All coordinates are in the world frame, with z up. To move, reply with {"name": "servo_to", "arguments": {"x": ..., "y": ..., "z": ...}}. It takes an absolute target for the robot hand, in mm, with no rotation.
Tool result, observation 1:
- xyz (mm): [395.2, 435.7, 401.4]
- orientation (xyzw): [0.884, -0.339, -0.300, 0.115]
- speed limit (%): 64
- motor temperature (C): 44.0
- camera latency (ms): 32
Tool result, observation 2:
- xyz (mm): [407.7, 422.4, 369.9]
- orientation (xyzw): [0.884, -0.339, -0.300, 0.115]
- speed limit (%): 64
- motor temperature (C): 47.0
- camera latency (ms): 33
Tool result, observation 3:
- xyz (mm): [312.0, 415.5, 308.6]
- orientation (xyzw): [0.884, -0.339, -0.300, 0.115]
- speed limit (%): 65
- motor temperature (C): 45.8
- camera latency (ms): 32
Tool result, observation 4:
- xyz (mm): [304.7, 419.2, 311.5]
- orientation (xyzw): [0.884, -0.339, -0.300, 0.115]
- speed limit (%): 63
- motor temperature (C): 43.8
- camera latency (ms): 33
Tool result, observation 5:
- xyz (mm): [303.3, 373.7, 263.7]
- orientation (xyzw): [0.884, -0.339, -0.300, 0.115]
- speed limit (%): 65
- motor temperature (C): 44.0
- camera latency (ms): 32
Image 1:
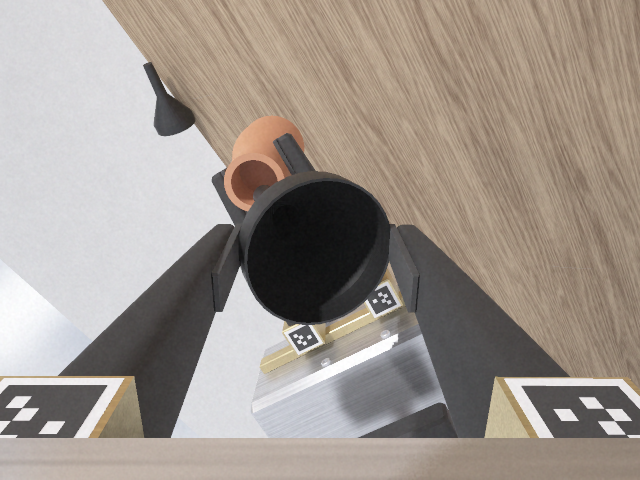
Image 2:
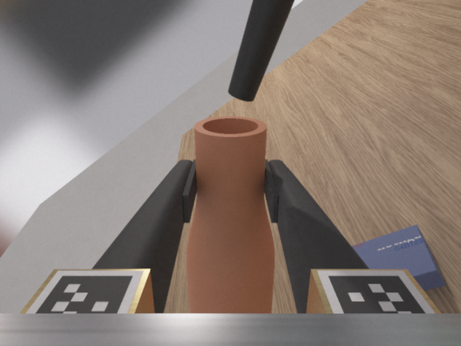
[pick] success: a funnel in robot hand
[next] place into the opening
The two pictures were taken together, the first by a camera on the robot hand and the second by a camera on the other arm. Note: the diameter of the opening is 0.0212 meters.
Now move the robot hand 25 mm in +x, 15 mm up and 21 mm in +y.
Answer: {"name": "servo_to", "arguments": {"x": 328.3, "y": 394.7, "z": 278.7}}
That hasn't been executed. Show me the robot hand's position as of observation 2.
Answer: [407.7, 422.4, 369.9]
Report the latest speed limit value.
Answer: 65%
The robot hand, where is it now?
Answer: [303.3, 373.7, 263.7]
